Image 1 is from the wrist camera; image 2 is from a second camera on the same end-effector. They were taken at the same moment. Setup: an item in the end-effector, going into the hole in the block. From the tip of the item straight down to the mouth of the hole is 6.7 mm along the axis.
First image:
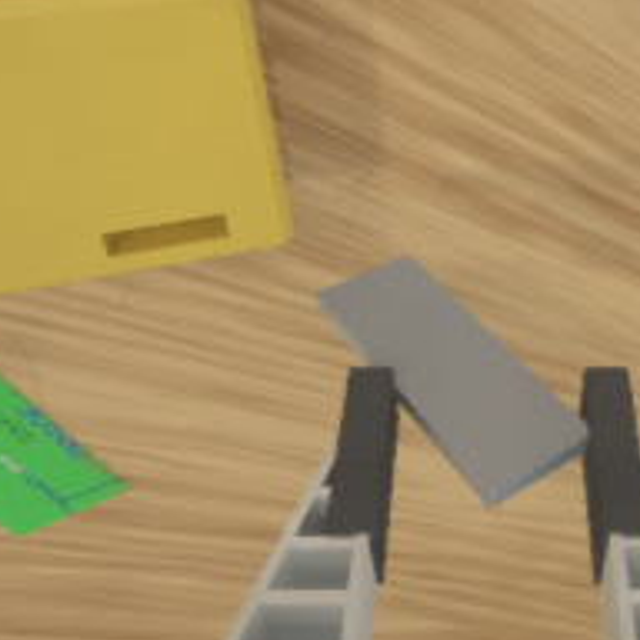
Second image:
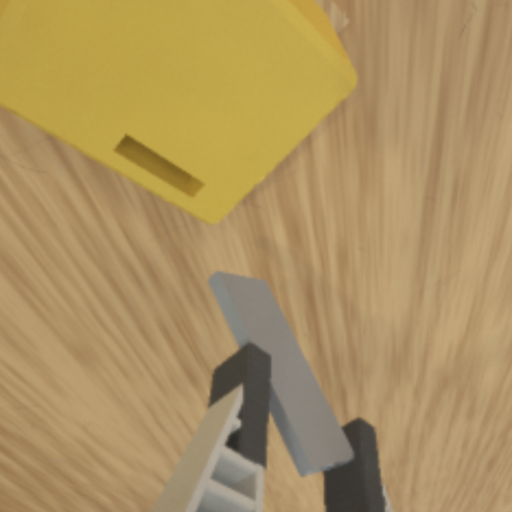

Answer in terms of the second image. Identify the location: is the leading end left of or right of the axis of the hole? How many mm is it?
Right, 13.2 mm

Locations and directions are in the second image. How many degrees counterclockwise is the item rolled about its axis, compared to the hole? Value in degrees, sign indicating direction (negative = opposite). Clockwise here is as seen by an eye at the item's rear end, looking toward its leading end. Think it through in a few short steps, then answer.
Across its leading end, its midline runs from [232, 284] to [242, 275]
Matched to the hole, that would run from [232, 284] to [242, 275]
So it's rolled about 0°
Answer: 0

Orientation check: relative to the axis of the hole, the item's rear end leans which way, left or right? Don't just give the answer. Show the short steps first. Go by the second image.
Leading end at [237, 279]
50 mm back along its center line: [319, 446]
If it were straight, that would be at [273, 446]
The difference has a component of 49.5 px right
At about 4.3 px/mm, that's 49.5 / 4.3 = 11.5 mm
Its rear end leans asin(11.5 / 50) = 13° that way, so its leading end points left
Answer: Right

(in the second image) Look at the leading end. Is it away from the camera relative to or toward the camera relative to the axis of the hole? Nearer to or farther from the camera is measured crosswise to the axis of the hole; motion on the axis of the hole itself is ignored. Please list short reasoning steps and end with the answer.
The second image: leading end at [237, 279], hole at [161, 168]
The first image: leading end at [363, 280], hole at [166, 235]
Let g be the gap along the axis, d the offset away from the second image's camera, and s the offset to the right in the second image
s ≈ 13.2 mm
In the second image it looks 29.2 mm out along the axis: 0.6 g + 0.8 d - 0.07 s = 29.2
In the first image it looks 34.6 mm across the axis (right is positive): 0.85 d + 0.53 s = 34.6
Solving: g = 6.9 mm, d = 32.5 mm
Answer: Away

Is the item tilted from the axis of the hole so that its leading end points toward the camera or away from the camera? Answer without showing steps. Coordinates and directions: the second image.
Toward

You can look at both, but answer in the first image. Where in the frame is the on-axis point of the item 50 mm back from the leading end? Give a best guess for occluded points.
[521, 447]

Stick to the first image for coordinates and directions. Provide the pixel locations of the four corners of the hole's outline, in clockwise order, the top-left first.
[99, 234], [224, 213], [230, 236], [108, 257]

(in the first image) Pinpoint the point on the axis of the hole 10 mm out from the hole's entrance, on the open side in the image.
[168, 270]

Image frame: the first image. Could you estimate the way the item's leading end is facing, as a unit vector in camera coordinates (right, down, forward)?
[-0.58, -0.56, 0.59]

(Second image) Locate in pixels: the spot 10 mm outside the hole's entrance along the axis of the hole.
[165, 197]

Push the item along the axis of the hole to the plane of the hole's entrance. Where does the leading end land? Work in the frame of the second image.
[233, 261]

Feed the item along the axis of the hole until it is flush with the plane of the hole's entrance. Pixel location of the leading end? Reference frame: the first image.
[357, 259]

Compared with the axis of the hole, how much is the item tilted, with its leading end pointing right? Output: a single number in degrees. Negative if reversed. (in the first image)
-18

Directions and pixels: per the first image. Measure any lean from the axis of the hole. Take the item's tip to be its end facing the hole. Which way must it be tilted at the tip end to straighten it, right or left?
right
